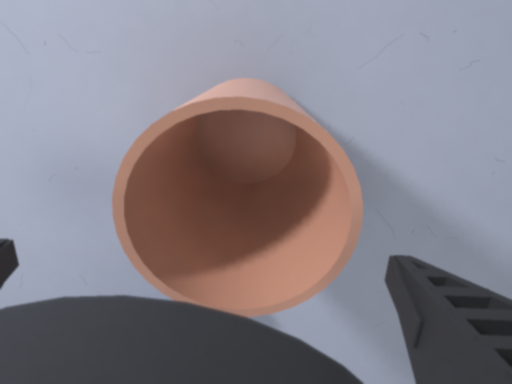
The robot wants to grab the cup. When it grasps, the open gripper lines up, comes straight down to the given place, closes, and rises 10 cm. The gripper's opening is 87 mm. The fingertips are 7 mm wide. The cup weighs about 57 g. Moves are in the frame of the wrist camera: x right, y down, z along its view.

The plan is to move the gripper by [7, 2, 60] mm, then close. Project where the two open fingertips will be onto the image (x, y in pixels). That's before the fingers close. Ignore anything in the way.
[124, 236] and [357, 245]

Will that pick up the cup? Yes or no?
Yes
